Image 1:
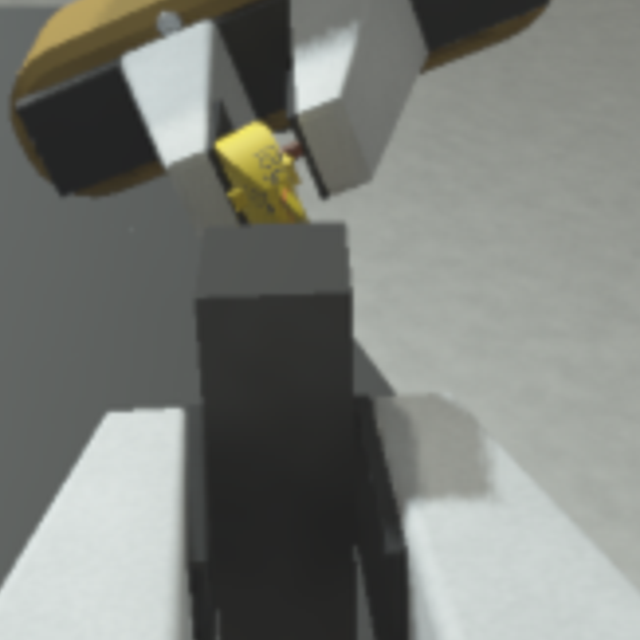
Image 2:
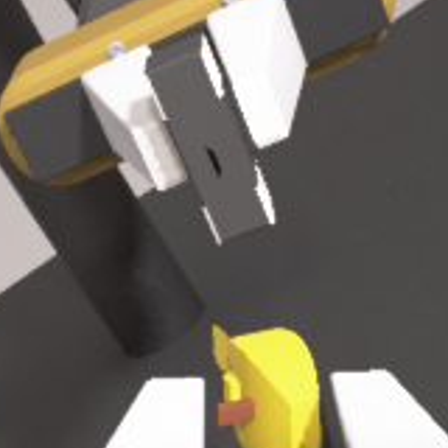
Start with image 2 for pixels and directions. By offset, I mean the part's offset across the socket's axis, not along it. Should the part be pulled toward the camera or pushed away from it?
pulled

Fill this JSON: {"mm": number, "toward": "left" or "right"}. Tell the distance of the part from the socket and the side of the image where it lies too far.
{"mm": 1.2, "toward": "left"}

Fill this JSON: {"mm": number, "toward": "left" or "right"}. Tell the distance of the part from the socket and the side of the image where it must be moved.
{"mm": 1.2, "toward": "right"}

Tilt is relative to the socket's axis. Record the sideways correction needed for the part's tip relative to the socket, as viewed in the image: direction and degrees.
Right, 19°

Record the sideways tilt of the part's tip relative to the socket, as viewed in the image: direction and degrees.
Left, 19°

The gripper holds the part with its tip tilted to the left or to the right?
The tip is tilted to the left.

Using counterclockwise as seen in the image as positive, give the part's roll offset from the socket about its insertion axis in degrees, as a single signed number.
-20

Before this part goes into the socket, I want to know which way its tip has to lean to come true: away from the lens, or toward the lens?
Toward the lens

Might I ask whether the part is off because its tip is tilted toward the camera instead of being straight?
No

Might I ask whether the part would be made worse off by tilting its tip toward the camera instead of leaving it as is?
No
